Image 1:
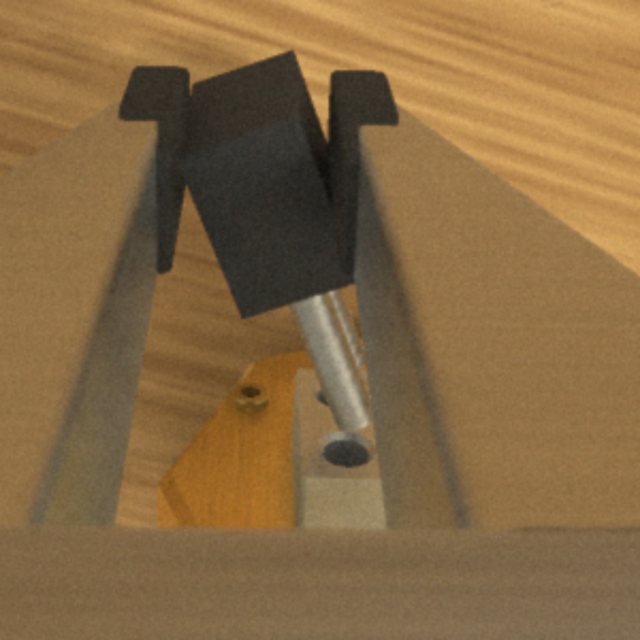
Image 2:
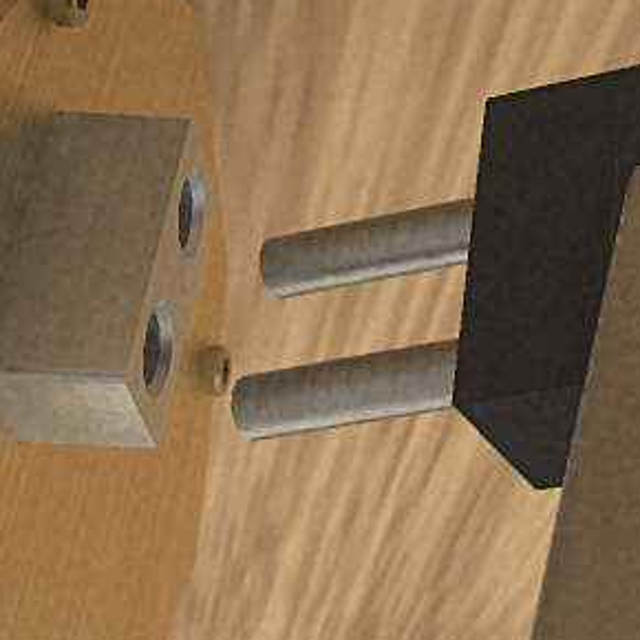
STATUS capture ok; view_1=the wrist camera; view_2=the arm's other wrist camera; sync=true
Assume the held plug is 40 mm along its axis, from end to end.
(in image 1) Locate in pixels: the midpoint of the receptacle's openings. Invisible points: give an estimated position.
(342, 419)
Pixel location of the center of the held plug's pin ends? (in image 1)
(351, 389)
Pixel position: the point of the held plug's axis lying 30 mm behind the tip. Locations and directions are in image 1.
(268, 174)
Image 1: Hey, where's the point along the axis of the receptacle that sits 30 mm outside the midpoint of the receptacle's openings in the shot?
(362, 205)
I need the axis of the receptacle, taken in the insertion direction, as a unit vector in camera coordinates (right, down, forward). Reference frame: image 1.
[-0.06, 0.93, 0.35]
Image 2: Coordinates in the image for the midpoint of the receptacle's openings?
(175, 280)
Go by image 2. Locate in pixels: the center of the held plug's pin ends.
(263, 336)
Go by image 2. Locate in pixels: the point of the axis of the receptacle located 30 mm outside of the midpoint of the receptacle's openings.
(572, 300)
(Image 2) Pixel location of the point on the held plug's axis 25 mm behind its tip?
(573, 279)
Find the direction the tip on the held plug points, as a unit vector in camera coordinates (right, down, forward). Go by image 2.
[-0.94, 0.18, 0.28]
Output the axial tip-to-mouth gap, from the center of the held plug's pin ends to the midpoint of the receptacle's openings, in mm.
7.3 mm
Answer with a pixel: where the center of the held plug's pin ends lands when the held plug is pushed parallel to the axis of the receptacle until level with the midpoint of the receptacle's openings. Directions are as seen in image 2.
(164, 330)
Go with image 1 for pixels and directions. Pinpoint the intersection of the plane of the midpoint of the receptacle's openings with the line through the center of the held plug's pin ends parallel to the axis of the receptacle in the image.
(347, 440)
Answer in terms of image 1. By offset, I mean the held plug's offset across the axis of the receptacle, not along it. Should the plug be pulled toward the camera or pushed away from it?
pushed
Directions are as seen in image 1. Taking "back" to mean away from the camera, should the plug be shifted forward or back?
back
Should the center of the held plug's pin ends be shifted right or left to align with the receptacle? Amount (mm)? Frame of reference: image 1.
Left, 0.8 mm
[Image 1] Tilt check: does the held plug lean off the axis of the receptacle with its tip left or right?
Right
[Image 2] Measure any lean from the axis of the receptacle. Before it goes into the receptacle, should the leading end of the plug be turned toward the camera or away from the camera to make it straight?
toward
